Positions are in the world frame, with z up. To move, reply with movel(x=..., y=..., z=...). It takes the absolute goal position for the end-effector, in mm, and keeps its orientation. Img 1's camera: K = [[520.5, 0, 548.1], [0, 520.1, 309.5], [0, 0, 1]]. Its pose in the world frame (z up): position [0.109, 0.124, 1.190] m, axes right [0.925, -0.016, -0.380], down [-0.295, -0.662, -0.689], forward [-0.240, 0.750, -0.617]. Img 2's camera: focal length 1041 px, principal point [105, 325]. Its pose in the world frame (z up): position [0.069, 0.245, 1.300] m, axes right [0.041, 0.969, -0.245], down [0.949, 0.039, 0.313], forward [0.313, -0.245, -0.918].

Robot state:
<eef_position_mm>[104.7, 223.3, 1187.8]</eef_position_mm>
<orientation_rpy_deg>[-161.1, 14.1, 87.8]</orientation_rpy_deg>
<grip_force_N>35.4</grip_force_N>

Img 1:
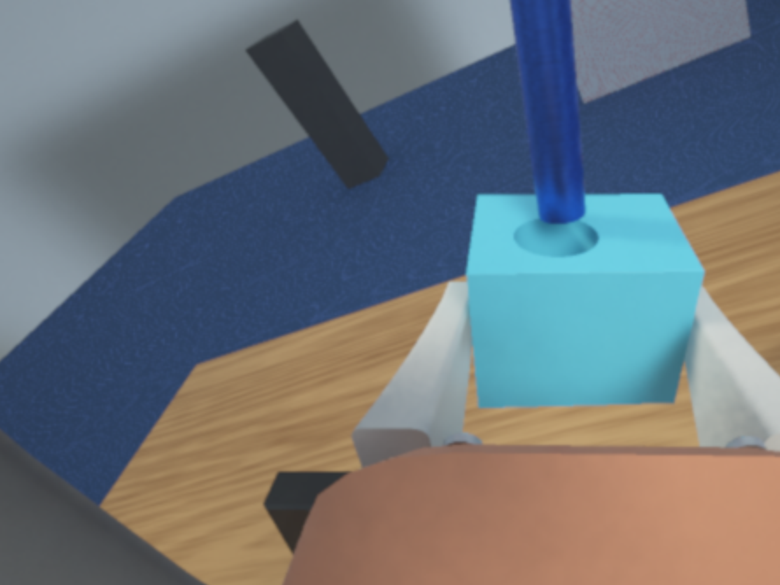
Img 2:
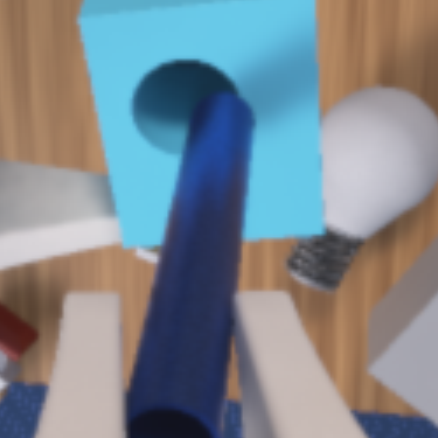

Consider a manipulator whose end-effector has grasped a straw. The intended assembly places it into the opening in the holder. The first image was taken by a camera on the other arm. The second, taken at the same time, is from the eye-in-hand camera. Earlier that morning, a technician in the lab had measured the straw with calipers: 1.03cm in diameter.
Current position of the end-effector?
[104.7, 223.3, 1187.8]
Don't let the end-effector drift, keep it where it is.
movel(x=104.7, y=223.3, z=1187.8)
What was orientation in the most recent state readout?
[-161.1, 14.1, 87.8]
